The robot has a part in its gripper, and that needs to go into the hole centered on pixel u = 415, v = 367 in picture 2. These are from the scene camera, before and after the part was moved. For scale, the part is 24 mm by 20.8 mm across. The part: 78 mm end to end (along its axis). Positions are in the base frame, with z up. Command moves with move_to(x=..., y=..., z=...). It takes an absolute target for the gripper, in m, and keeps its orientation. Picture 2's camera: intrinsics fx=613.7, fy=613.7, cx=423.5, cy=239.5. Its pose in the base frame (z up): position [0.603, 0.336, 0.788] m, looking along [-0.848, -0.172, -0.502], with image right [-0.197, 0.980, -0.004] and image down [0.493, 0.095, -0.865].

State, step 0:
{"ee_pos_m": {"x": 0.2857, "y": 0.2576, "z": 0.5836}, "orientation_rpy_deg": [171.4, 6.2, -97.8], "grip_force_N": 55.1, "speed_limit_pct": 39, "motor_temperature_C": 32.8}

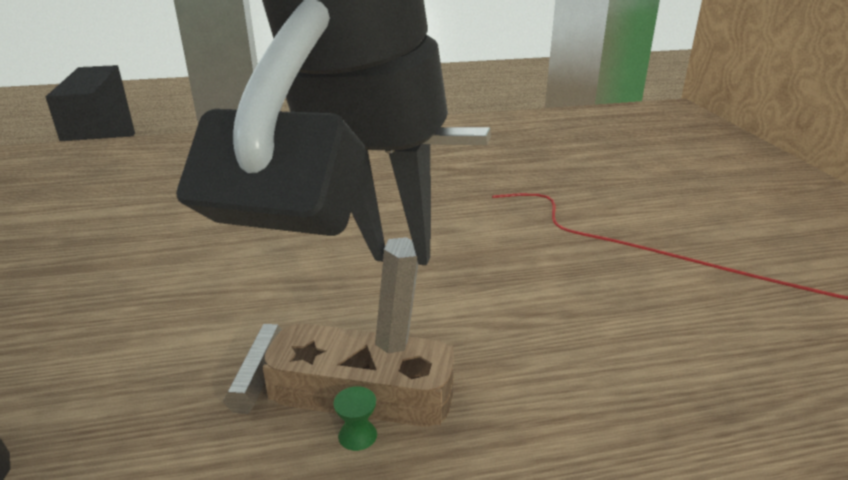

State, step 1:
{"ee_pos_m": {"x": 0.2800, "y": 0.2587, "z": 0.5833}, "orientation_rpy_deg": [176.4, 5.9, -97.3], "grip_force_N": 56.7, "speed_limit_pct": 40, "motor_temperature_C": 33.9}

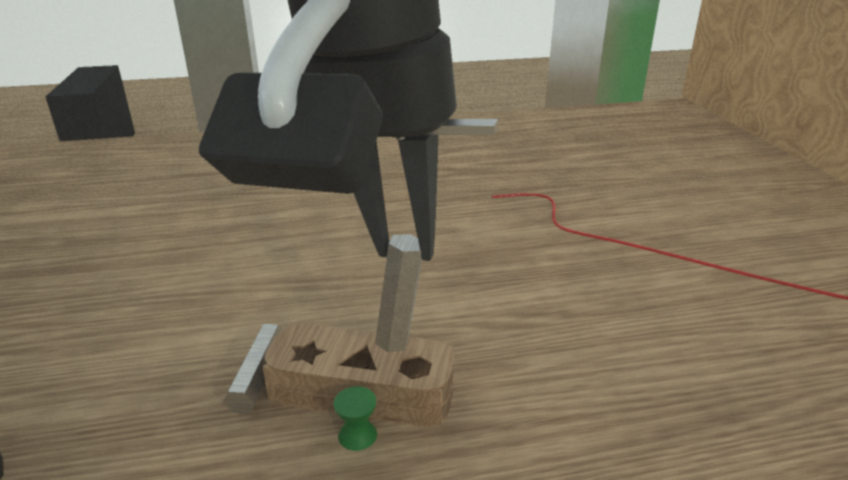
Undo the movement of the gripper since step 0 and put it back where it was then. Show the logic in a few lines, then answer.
Now at {"x": 0.2800, "y": 0.2587, "z": 0.5833}
Move by {"x": 0.0057, "y": -0.0011, "z": 0.0003}
x: 0.2800 + 0.0057 = 0.2857
y: 0.2587 - 0.0011 = 0.2576
z: 0.5833 + 0.0003 = 0.5836
So: move_to(x=0.2857, y=0.2576, z=0.5836)
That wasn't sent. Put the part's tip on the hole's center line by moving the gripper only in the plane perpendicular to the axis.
move_to(x=0.2743, y=0.2738, z=0.5833)
